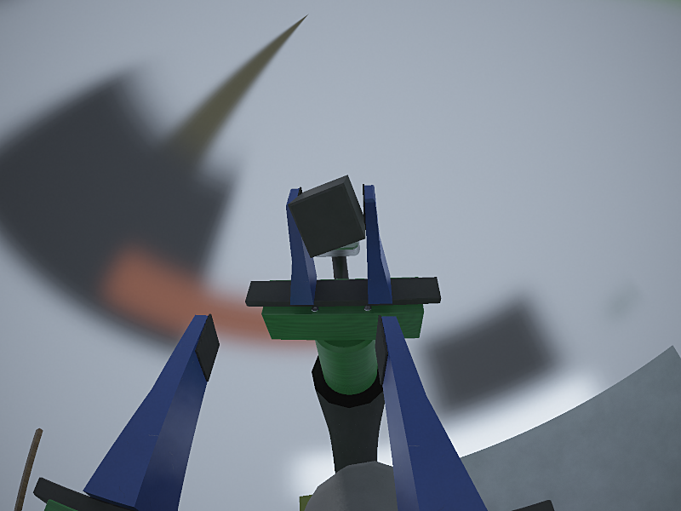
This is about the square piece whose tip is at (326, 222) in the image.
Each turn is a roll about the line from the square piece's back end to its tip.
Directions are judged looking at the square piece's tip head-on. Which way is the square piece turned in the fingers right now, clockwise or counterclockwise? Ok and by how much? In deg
counterclockwise, 18°
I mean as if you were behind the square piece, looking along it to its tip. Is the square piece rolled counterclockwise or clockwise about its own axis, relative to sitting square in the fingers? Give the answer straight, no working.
clockwise
